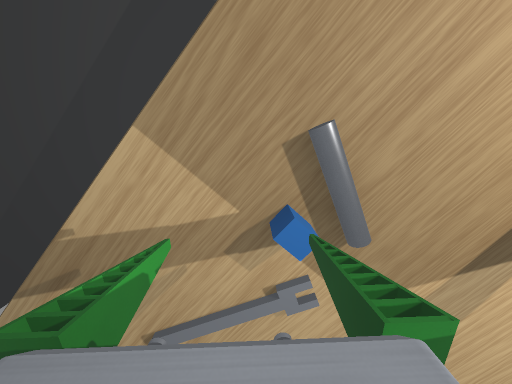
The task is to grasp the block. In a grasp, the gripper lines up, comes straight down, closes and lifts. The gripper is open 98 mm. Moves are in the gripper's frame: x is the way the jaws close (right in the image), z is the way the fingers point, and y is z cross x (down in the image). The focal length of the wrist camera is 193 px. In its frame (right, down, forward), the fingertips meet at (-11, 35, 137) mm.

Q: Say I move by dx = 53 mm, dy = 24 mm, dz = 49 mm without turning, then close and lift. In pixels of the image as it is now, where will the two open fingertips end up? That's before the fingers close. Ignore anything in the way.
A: (248, 236) and (346, 233)

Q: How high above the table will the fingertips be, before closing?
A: 31 mm

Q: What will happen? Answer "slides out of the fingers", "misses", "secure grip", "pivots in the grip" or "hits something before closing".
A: secure grip
